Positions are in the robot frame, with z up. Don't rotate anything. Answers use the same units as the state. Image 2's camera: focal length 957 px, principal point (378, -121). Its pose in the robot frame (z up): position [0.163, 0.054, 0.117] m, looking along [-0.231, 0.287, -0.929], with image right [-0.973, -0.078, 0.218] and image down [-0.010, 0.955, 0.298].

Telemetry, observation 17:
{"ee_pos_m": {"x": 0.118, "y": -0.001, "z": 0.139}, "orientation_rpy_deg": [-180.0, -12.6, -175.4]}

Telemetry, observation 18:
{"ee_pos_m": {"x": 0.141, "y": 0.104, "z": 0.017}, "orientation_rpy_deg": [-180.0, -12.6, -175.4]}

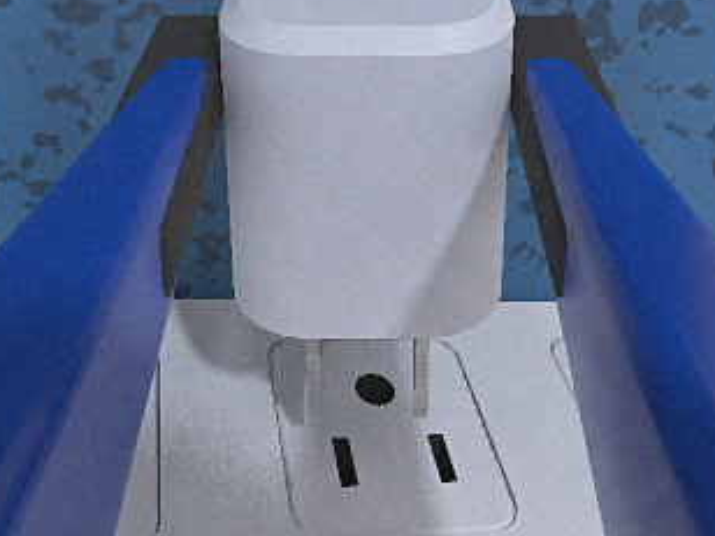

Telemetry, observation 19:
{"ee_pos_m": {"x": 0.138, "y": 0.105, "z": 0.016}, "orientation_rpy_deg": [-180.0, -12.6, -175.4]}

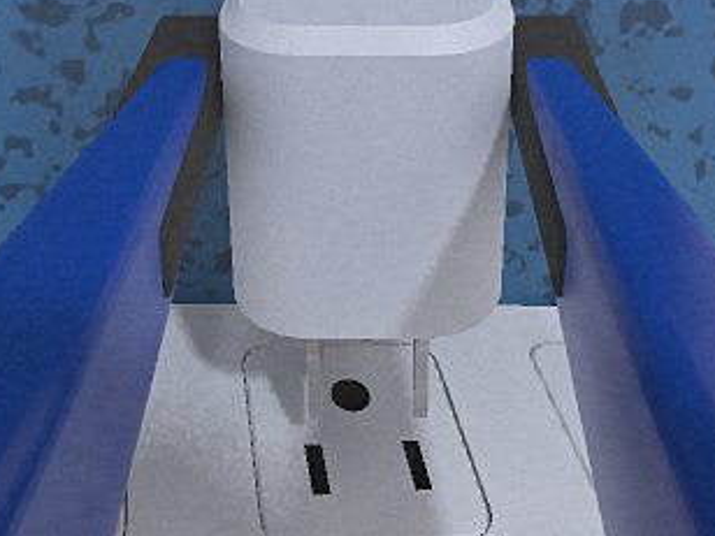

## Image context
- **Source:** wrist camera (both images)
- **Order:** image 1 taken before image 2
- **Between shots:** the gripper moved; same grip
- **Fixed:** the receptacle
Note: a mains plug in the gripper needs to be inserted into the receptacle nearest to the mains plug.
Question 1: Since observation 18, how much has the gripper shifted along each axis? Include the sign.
{"x": -0.003, "y": 0.001, "z": -0.001}
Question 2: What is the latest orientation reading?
[-180.0, -12.6, -175.4]
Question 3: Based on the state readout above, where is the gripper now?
{"x": 0.138, "y": 0.105, "z": 0.016}
